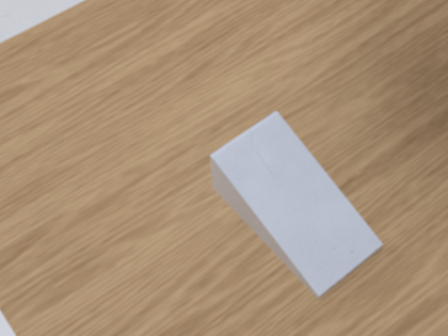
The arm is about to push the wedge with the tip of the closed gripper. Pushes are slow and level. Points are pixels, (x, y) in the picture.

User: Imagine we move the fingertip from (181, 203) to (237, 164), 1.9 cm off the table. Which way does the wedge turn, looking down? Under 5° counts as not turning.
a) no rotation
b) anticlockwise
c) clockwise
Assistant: c
